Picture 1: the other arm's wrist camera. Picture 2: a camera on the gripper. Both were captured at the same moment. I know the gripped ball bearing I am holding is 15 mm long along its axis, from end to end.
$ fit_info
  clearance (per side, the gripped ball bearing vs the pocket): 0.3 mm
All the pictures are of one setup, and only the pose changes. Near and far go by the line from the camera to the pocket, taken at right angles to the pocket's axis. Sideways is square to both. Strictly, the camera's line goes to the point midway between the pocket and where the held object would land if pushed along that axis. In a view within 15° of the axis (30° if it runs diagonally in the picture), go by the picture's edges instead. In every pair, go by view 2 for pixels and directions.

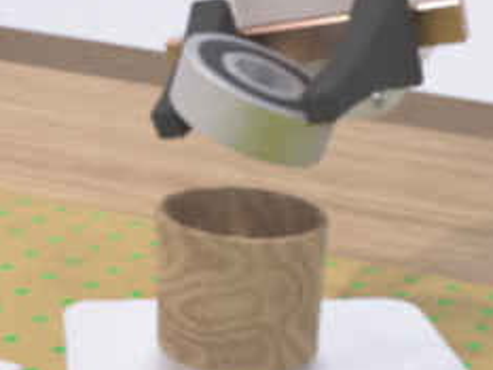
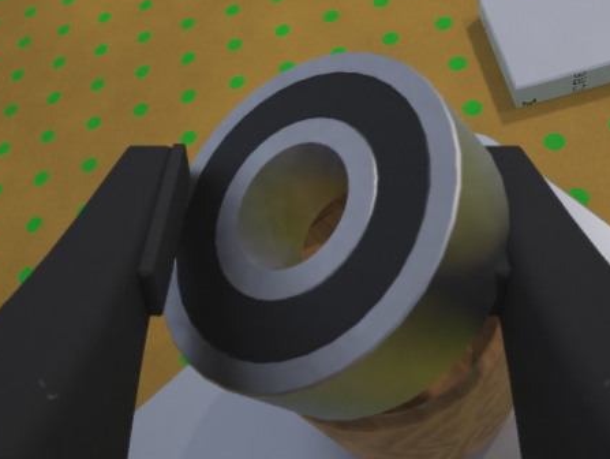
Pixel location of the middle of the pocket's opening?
[368, 273]

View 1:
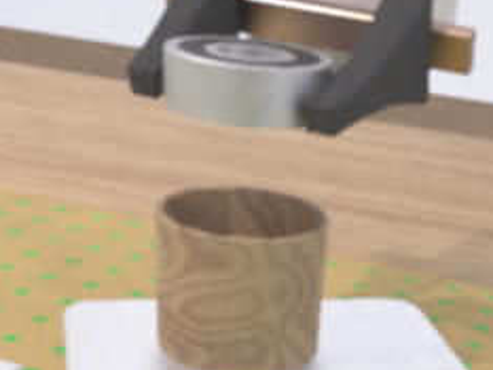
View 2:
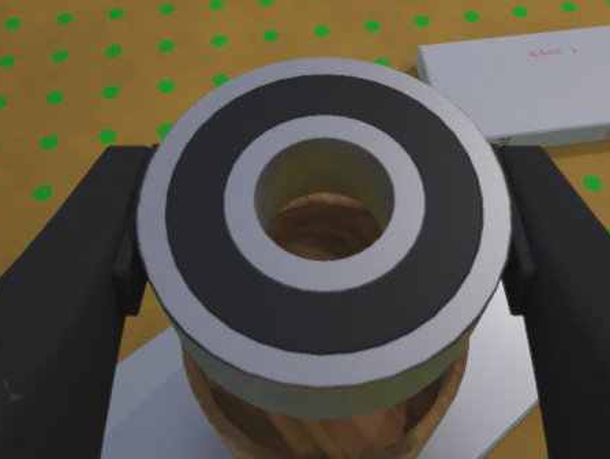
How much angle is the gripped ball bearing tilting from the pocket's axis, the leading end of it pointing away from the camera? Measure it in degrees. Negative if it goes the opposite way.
0
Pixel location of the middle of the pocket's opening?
[325, 317]

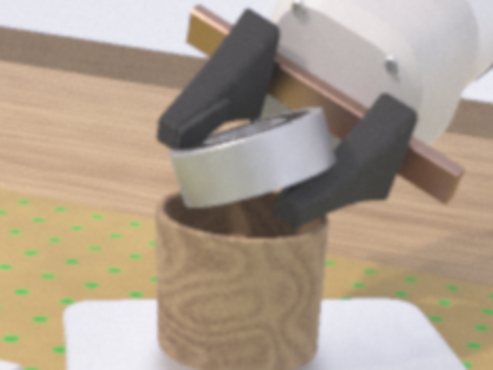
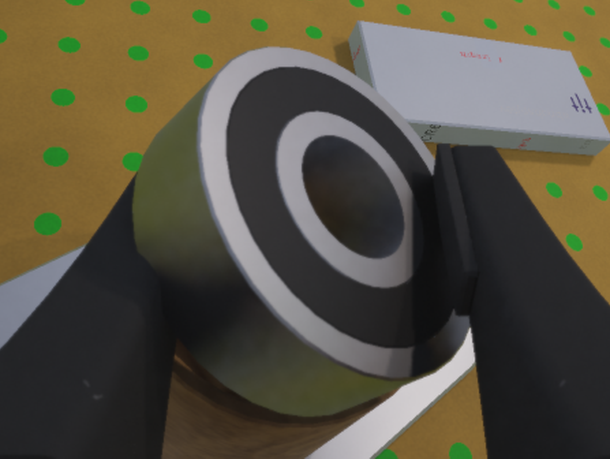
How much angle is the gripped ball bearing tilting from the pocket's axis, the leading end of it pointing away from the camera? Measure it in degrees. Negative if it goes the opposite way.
-13
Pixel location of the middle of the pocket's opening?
[290, 249]

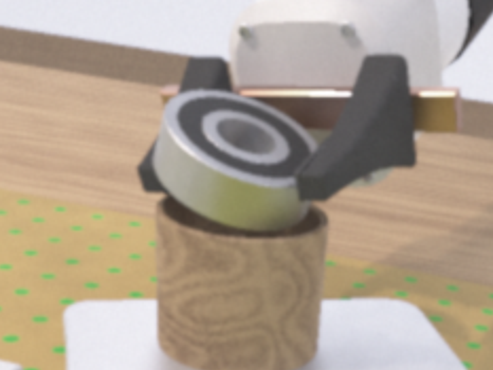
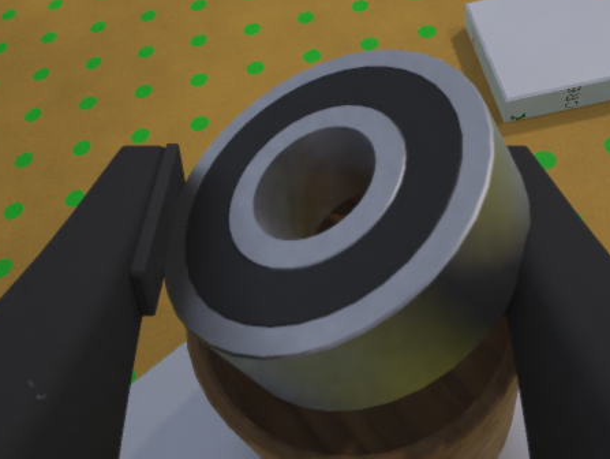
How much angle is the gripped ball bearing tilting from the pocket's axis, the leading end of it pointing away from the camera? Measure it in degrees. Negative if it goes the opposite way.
-11
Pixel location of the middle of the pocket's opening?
[351, 283]

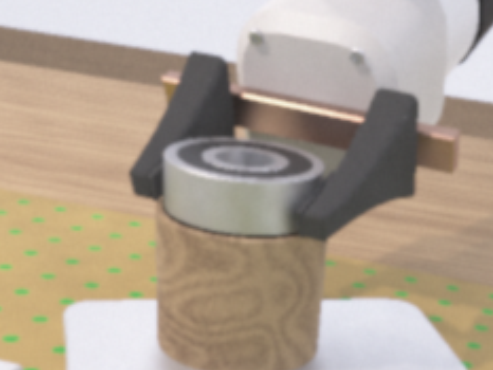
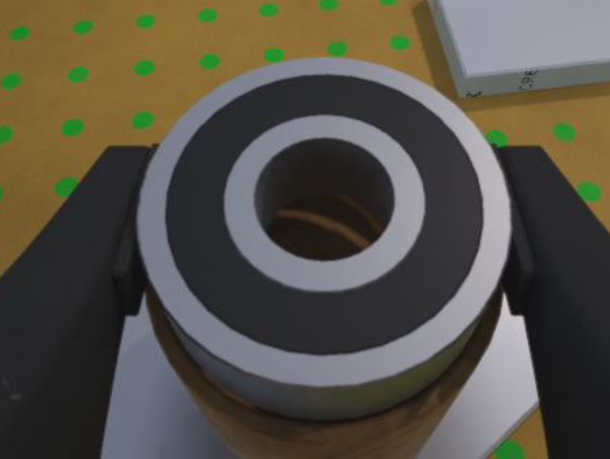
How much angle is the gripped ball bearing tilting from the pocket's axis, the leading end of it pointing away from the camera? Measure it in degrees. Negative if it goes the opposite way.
0
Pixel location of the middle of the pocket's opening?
[324, 249]
